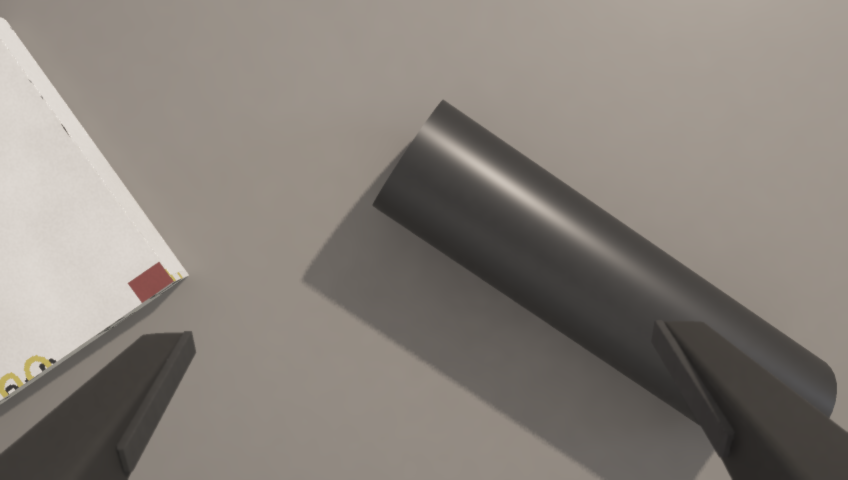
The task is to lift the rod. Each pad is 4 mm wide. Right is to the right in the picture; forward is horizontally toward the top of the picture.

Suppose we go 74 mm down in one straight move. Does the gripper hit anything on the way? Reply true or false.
true
